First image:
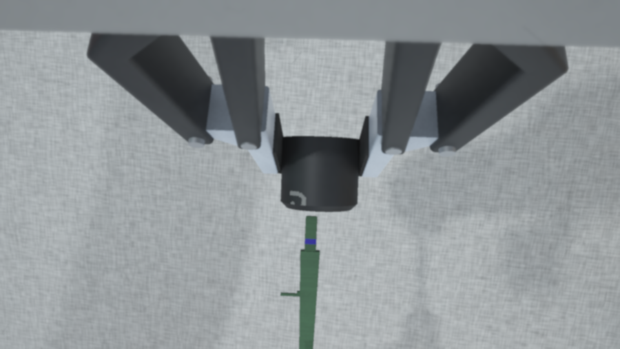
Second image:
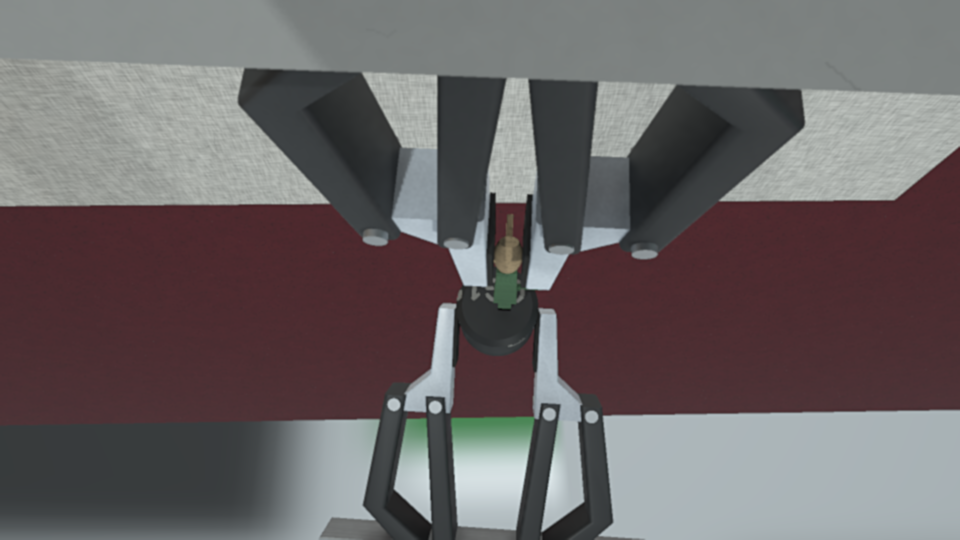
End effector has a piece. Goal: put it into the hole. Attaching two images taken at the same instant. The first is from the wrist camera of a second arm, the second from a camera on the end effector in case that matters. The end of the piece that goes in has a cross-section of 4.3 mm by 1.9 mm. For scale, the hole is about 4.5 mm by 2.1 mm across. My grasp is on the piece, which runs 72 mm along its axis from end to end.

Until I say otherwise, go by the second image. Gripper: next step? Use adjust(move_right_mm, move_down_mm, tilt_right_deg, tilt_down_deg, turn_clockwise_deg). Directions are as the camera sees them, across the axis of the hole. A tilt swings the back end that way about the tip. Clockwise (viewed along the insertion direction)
adjust(0.0, 0.0, 0, -1, 0)
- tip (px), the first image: (311, 216)
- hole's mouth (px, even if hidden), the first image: (312, 207)
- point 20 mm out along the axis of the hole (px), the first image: (310, 262)
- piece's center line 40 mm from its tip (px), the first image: (307, 323)
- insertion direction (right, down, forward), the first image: [0.04, -1.00, -0.03]
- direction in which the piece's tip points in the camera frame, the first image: [0.04, -1.00, -0.02]
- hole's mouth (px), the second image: (504, 307)
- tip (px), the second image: (504, 305)
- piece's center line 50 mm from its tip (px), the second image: (507, 267)
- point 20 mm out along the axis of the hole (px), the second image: (504, 294)
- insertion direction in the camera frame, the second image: [0.03, 0.26, 0.96]
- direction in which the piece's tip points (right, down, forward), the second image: [0.02, 0.25, 0.97]
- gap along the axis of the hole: 3.0 mm
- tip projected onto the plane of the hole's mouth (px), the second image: (504, 307)
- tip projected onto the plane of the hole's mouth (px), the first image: (311, 207)
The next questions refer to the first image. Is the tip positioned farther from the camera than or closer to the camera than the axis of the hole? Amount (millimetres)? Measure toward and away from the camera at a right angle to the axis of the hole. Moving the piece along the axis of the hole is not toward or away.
0.0 mm
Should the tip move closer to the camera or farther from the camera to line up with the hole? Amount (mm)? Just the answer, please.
0.0 mm
